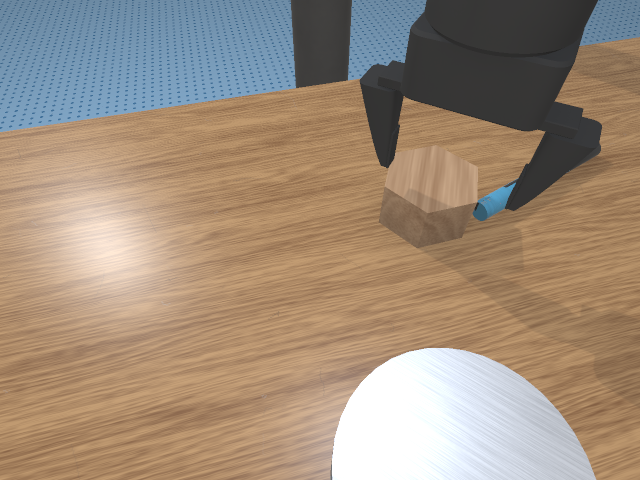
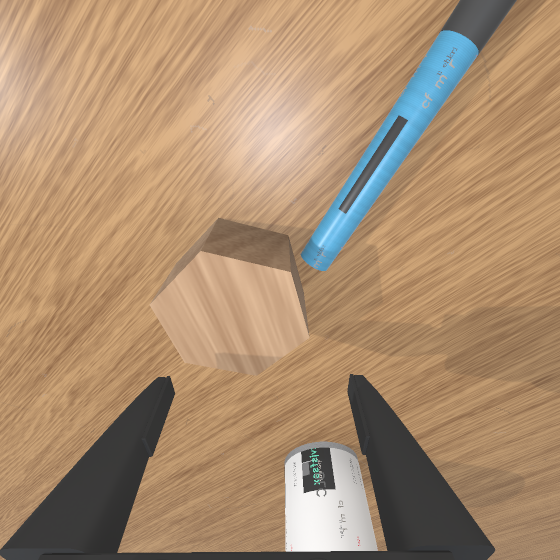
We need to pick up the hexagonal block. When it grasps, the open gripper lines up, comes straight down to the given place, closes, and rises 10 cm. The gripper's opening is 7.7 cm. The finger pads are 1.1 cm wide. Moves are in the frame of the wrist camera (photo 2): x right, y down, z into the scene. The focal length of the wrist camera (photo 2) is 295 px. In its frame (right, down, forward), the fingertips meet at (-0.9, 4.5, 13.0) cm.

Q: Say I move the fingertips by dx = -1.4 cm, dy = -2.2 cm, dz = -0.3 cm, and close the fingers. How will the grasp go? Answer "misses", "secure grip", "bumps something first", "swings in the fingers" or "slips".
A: misses
